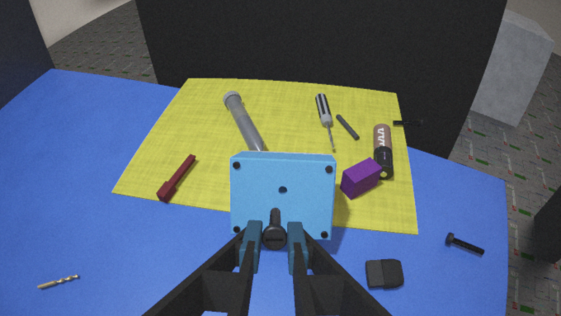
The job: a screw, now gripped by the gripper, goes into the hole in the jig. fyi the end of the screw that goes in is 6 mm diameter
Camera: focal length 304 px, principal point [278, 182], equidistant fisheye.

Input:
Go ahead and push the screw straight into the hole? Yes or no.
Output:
No. Tilt the screw's back end 5° left, pivoting on its leading end. Then slide it straight in.

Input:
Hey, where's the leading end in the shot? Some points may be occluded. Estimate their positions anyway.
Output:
[275, 212]

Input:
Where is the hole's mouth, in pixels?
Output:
[282, 190]

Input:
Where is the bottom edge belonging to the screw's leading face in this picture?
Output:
[275, 217]

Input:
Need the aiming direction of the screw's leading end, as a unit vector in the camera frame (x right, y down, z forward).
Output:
[0.00, -0.20, 0.98]

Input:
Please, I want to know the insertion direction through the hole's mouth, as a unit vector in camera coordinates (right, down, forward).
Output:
[0.09, -0.20, 0.97]

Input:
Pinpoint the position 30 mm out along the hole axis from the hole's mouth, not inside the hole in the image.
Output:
[279, 201]

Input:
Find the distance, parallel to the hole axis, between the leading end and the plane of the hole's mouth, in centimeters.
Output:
Hard to tell from nearly end-on: roughly 5.1 to 7.5 cm. A side view would help.

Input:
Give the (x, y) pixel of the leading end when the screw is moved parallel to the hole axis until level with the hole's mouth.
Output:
[282, 190]
